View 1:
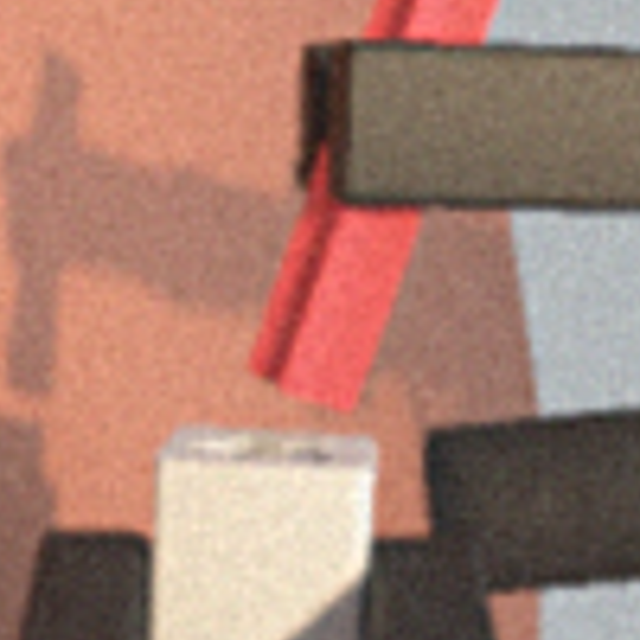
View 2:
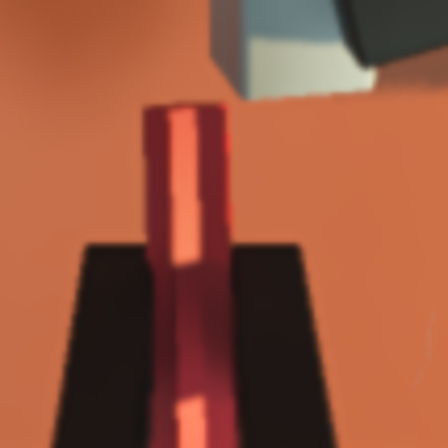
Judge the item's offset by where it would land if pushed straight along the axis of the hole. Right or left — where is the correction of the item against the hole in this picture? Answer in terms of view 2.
Right

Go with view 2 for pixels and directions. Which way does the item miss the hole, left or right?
left

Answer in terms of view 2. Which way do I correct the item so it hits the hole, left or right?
right

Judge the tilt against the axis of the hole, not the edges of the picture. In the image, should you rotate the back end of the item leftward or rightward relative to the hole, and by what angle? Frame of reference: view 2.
Leftward, 2°

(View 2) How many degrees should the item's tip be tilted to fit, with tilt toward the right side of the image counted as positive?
2°

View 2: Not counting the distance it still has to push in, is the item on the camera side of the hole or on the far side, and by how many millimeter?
On the camera side, 6 mm.

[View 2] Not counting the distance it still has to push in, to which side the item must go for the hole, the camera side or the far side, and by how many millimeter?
To the far side, 6 mm.

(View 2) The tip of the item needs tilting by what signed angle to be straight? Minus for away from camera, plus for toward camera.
+17°
